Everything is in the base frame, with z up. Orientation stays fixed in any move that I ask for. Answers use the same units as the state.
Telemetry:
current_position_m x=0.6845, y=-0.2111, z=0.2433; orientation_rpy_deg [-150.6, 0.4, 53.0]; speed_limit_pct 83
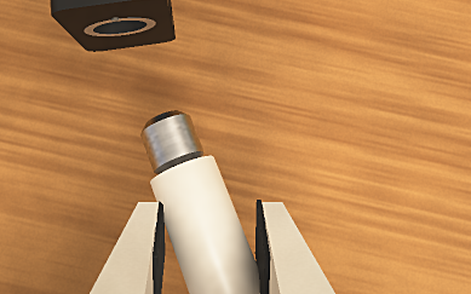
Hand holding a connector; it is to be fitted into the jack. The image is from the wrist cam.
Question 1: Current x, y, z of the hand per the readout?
x=0.6845, y=-0.2111, z=0.2433
